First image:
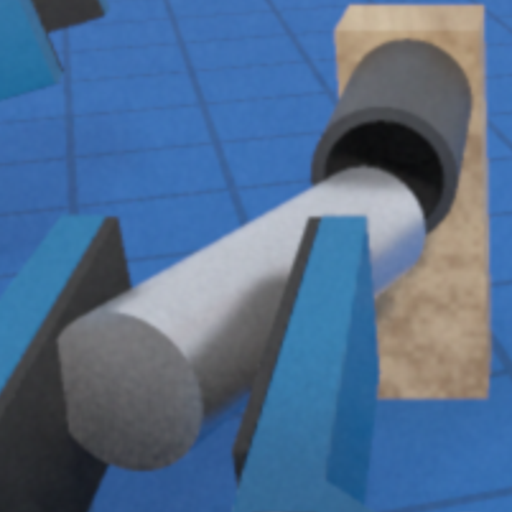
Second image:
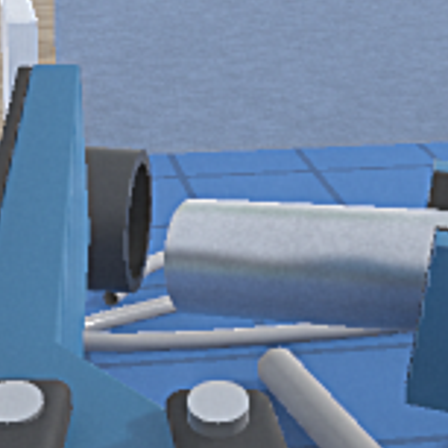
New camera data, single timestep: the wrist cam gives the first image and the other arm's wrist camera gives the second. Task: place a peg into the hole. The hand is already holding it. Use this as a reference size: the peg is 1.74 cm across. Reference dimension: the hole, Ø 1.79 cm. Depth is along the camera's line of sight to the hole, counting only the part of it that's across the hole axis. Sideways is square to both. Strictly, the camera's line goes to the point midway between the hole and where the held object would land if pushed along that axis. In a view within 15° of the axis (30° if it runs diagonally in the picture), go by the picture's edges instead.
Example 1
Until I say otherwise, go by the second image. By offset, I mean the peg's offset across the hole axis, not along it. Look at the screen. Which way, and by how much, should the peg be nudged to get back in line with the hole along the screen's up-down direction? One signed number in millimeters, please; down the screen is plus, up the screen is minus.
-4.8 mm
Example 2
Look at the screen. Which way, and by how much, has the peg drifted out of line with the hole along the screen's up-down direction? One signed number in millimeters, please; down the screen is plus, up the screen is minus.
+4.8 mm
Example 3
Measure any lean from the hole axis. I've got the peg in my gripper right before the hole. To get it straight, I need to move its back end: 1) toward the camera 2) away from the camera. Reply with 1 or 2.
2
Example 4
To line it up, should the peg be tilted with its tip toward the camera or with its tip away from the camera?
Tilt it 16° with its tip toward the camera.
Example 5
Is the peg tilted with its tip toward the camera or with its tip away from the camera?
It's tilted 16° with its tip away from the camera.
